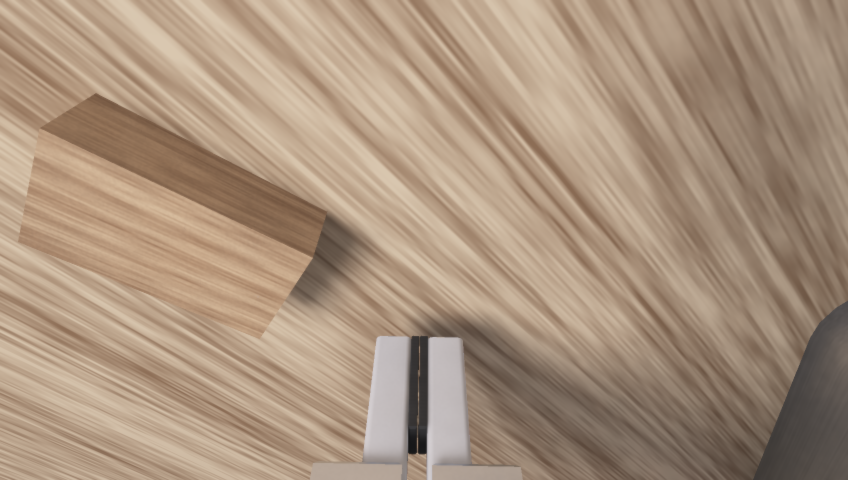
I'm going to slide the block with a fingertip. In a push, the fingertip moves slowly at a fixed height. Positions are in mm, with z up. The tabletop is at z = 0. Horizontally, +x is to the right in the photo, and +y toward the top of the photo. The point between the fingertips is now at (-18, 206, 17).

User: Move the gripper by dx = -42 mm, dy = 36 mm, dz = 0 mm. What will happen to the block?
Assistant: It slides, and turns counterclockwise by about 10° (seen from above).
